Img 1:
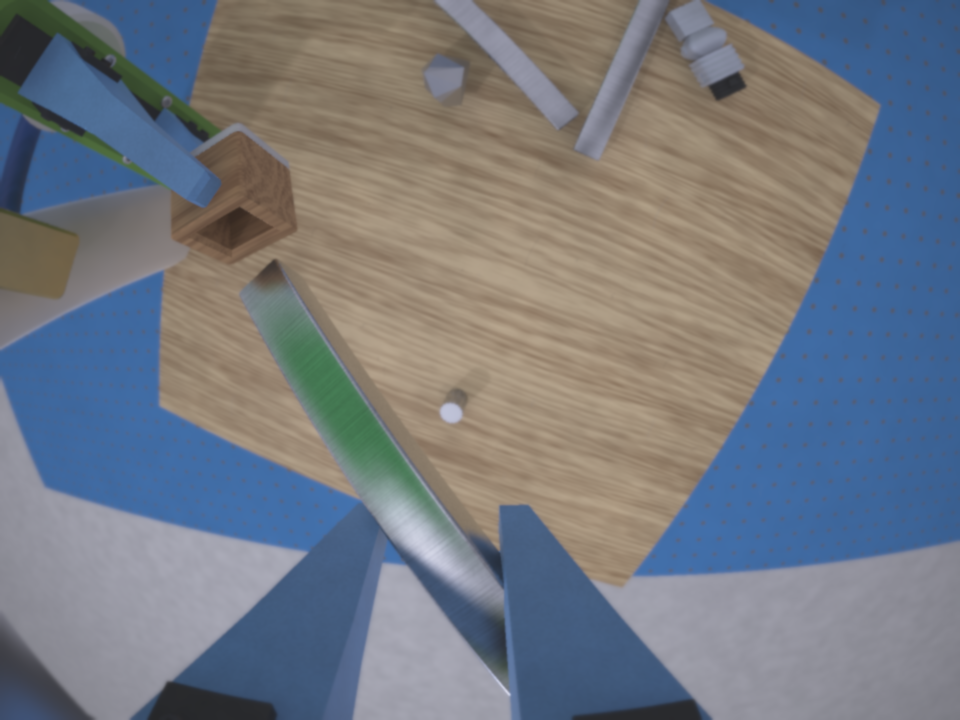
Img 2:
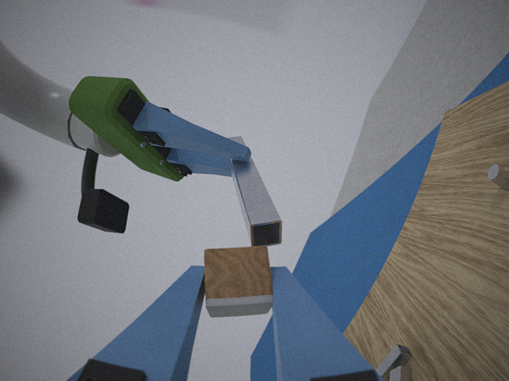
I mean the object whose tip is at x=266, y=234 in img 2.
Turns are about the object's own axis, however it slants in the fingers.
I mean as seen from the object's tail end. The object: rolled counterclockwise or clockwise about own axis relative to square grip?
counterclockwise
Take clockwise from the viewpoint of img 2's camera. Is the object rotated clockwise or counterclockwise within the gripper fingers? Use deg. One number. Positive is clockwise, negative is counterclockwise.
17.7
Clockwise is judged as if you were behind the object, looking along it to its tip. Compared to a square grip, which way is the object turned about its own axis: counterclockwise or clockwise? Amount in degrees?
counterclockwise, 17.7 degrees
